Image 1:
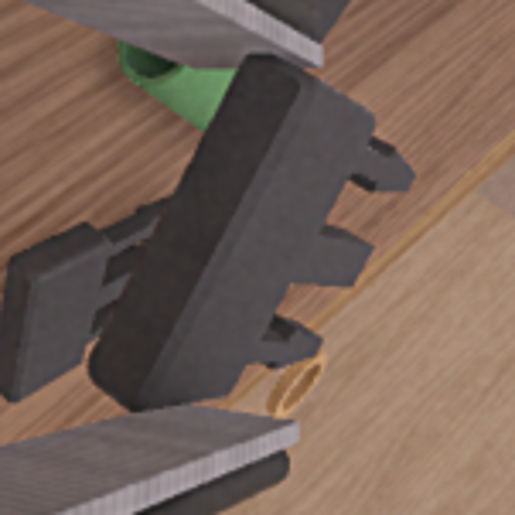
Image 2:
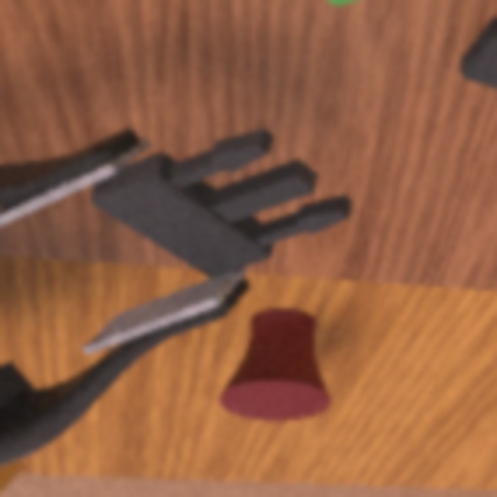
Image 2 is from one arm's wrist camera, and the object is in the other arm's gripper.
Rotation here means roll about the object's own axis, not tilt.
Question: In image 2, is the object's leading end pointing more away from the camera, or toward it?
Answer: toward
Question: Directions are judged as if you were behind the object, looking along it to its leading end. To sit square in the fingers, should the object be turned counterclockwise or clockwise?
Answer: counterclockwise
